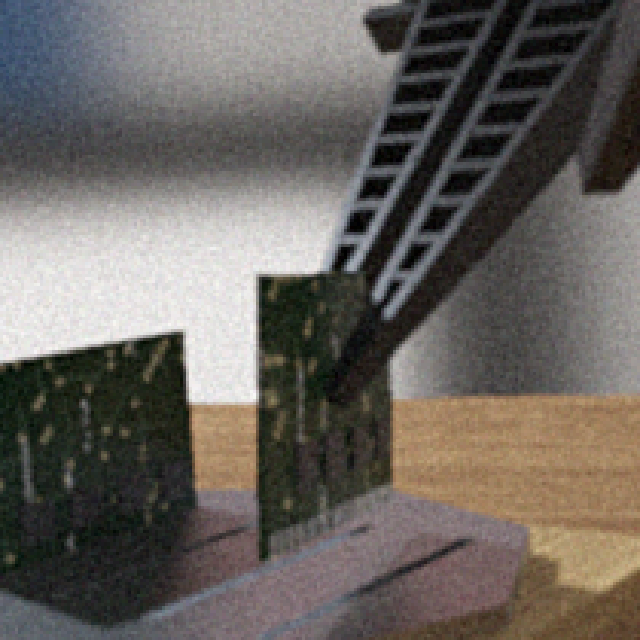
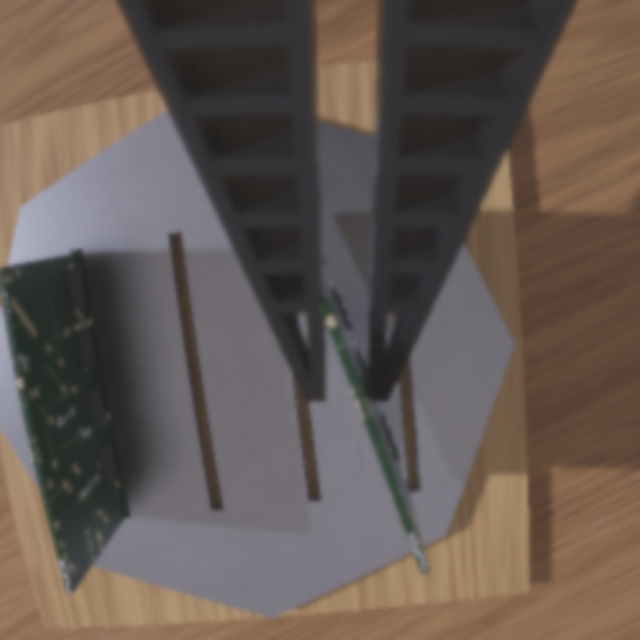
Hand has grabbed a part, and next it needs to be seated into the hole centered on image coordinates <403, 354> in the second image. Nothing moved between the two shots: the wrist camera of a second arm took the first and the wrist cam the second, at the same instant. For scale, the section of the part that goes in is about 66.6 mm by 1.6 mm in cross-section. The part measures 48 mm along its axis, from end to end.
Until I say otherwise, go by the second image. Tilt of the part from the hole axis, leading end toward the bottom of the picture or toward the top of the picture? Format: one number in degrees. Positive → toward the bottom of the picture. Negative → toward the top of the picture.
5
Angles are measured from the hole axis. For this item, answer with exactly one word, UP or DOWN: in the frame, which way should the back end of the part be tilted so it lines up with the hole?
DOWN
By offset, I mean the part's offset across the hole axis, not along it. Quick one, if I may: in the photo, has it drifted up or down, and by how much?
Up, 1 mm
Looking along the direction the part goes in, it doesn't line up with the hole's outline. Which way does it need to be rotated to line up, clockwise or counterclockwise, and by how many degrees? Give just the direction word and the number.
clockwise 15
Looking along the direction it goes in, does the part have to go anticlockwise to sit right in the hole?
No
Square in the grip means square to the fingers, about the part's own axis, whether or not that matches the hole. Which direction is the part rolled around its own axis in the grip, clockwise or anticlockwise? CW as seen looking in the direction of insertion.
Anticlockwise
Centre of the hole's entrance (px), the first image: (377, 583)
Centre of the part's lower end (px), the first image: (333, 527)
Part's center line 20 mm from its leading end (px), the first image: (332, 421)
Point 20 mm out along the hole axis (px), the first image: (370, 475)
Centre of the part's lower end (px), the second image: (355, 355)
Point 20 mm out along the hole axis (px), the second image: (409, 372)
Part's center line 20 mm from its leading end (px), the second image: (355, 366)
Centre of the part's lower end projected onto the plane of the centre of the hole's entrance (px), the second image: (355, 348)
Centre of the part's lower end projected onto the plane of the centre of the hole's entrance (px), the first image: (336, 572)
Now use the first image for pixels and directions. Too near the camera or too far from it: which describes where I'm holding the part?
Too far from it.
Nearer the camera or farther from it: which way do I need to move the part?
Nearer the camera.
